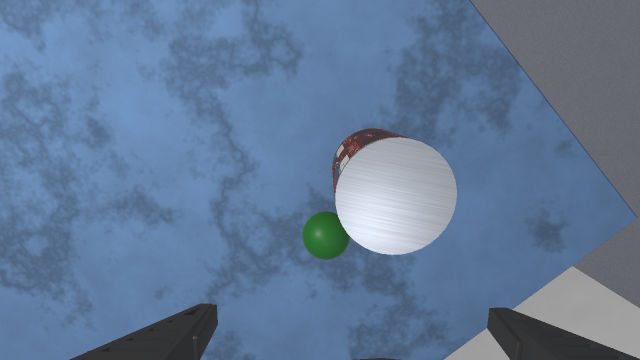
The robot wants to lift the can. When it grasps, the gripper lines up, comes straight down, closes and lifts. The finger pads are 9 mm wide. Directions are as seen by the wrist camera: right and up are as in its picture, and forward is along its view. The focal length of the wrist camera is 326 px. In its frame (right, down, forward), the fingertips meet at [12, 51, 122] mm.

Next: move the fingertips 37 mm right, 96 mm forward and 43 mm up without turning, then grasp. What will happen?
It's held firmly, and lifts cleanly.

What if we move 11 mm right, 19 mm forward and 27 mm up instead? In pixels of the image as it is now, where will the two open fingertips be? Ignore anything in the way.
[256, 234] and [490, 236]

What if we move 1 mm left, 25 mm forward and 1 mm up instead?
[233, 289] and [456, 292]
